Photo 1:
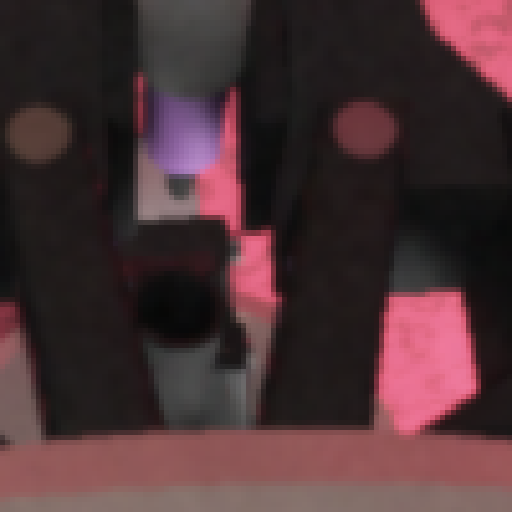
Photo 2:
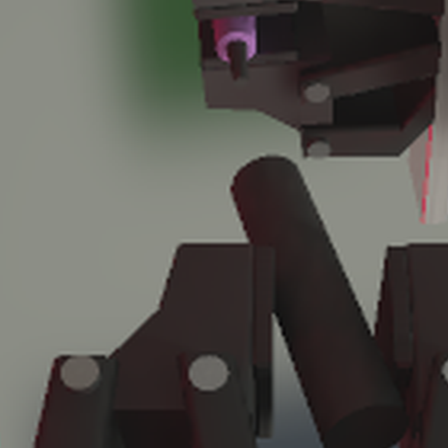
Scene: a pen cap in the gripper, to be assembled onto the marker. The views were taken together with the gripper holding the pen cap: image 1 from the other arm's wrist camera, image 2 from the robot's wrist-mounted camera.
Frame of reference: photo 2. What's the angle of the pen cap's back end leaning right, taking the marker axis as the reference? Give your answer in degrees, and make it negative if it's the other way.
10
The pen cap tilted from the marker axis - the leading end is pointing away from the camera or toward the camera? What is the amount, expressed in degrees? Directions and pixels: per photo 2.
away, 6°
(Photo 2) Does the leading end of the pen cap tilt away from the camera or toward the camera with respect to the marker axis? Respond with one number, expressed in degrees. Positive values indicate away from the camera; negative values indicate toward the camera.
6
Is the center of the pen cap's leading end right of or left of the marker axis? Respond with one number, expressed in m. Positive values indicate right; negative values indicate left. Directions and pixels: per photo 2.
0.0019
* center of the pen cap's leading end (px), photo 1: [176, 305]
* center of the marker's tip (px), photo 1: [180, 189]
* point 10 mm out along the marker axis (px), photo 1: [176, 235]
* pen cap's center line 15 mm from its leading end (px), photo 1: [157, 377]
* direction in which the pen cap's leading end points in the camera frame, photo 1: [0.10, -0.71, -0.70]
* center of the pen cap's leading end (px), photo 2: [265, 183]
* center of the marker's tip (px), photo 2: [240, 83]
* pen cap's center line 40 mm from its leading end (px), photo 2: [344, 379]
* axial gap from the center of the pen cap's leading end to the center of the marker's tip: 0.0231 m
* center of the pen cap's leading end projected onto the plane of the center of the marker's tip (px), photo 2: [252, 83]
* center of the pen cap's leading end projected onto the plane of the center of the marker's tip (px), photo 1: [183, 206]
